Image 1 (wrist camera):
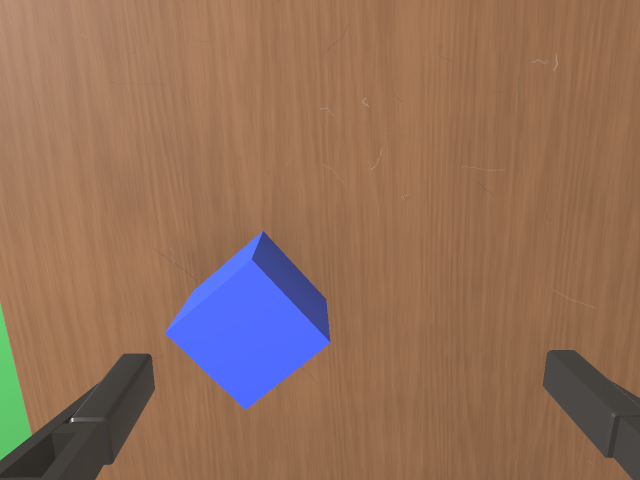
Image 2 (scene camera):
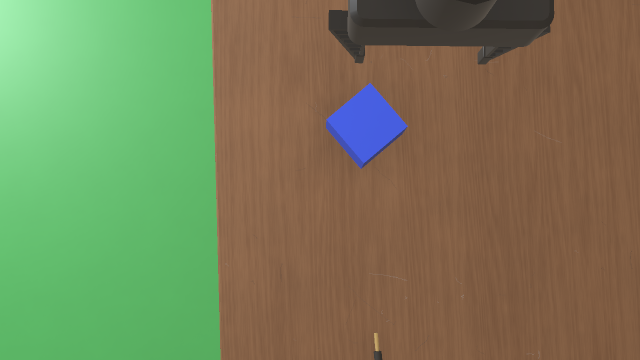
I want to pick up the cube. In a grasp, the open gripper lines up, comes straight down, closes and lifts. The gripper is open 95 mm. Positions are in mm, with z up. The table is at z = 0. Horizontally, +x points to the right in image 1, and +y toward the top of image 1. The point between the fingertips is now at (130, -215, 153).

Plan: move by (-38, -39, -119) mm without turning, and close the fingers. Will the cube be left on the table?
No

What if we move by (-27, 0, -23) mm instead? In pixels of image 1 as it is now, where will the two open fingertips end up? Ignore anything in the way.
(86, 331) and (414, 328)

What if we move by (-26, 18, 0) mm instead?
(33, 305) and (443, 302)
